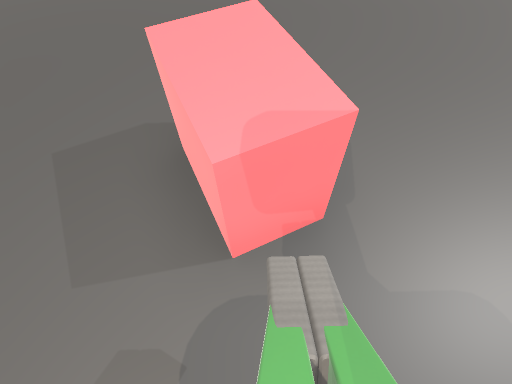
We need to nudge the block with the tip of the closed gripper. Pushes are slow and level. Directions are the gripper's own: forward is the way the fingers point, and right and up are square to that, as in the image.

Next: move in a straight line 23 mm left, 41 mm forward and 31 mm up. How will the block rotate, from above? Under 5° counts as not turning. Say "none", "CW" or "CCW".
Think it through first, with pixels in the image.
The push goes from (295, 279) to (221, 143).
In the image, it goes mostly up.
The center of mass is at (244, 133). Projected to the push's height, it's at (241, 97).
The push's line passes left of the center of mass.
Pushing up, left of the center of mass, turns it clockwise.
Answer: CW

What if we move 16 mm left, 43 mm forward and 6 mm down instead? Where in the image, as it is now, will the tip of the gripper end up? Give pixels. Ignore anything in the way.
(243, 229)

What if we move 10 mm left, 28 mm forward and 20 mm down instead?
(261, 279)
